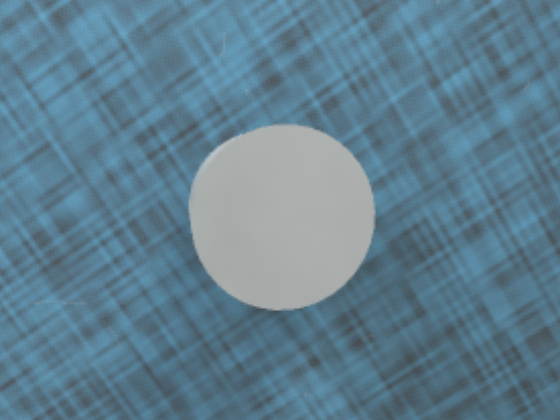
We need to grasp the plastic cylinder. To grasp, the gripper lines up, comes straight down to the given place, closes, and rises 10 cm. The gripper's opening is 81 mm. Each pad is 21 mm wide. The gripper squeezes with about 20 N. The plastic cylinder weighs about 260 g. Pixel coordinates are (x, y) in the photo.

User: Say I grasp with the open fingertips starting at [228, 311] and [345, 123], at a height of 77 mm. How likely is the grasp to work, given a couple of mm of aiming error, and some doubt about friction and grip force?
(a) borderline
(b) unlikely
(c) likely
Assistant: c
